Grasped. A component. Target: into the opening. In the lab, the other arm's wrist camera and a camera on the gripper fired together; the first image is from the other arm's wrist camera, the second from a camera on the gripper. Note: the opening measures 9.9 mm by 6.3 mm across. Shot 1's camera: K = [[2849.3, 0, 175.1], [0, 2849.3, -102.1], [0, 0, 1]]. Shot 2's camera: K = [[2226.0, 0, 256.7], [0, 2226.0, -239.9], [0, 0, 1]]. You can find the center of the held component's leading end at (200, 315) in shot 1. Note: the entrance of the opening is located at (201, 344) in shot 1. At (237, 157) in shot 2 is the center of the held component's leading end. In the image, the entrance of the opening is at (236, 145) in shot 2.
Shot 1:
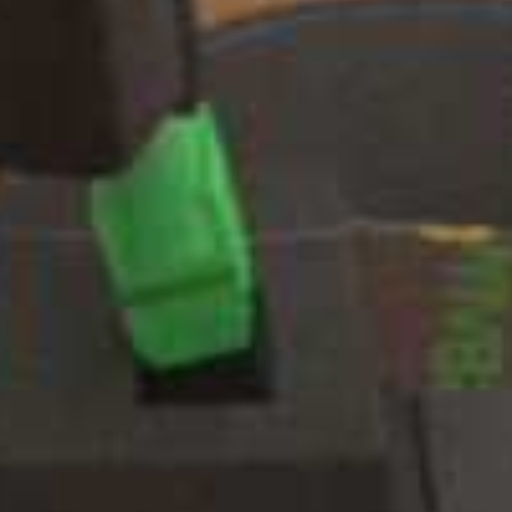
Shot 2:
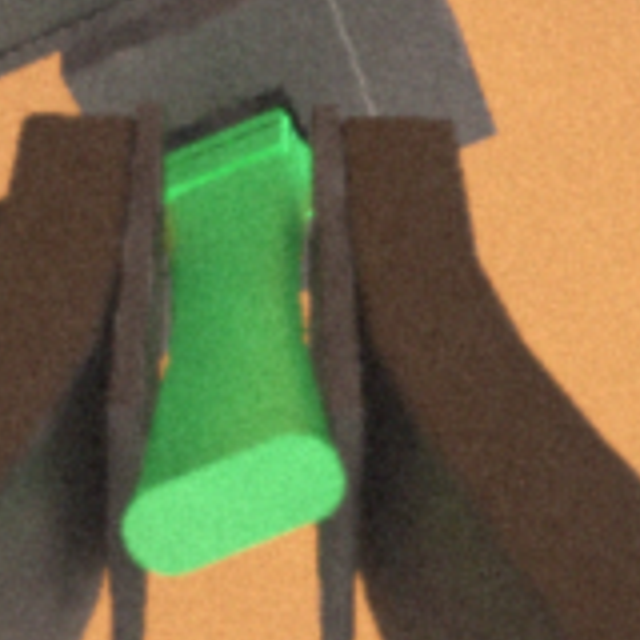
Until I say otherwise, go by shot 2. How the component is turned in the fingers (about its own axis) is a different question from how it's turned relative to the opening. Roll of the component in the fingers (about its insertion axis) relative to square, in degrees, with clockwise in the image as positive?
-24°
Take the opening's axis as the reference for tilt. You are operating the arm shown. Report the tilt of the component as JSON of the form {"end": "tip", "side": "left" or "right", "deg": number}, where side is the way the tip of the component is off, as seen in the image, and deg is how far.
{"end": "tip", "side": "right", "deg": 3}
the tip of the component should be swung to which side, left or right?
left
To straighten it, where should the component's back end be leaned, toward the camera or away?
It should be leaned away from the camera.
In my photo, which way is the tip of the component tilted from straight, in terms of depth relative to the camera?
Away from the camera
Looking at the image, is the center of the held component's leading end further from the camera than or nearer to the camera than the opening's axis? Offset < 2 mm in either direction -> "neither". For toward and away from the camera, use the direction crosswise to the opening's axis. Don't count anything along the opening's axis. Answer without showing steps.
neither
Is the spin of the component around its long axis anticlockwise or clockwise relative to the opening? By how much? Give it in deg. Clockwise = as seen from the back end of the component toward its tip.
0°
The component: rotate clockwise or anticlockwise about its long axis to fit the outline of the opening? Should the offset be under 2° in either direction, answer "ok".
ok
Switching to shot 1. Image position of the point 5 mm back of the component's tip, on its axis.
(172, 229)
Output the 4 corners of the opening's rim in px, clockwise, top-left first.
(134, 291), (259, 288), (272, 400), (139, 403)
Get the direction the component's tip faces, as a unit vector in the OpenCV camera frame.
[0.26, 0.88, 0.39]
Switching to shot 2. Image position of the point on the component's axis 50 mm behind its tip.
(233, 494)
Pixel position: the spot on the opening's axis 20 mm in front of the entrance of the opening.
(264, 317)
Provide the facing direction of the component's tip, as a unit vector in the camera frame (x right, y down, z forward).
[0.00, -0.17, 0.99]
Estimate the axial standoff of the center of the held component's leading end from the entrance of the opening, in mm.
1.6 mm
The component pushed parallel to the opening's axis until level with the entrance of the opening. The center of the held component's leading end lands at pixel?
(235, 144)
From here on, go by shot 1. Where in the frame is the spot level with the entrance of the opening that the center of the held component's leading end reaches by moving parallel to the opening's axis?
(199, 344)
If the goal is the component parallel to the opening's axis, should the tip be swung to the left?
yes
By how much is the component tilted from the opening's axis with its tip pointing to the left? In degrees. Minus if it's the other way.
-15
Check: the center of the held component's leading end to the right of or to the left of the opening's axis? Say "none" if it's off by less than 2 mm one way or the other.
none
